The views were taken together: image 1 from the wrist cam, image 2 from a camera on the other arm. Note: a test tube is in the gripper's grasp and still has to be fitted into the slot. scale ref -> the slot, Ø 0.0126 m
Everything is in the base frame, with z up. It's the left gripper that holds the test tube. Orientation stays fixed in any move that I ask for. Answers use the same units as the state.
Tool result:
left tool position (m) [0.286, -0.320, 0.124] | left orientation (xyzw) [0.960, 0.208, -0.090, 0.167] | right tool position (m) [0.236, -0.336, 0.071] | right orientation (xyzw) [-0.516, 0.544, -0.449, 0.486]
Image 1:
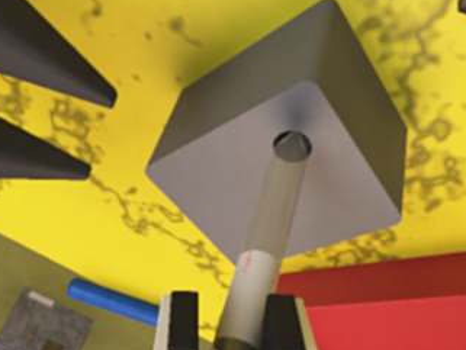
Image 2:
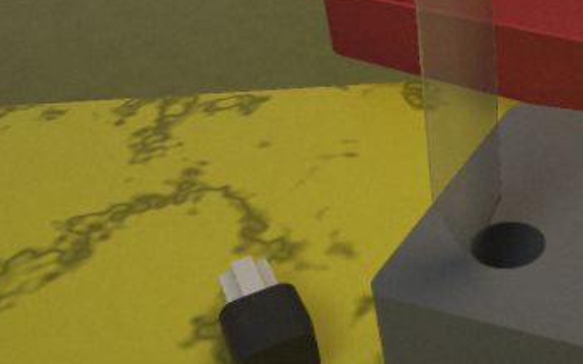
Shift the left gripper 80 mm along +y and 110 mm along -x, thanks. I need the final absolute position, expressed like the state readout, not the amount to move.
[0.176, -0.240, 0.124]
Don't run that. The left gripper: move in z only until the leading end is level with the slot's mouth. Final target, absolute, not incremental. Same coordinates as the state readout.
[0.286, -0.320, 0.122]
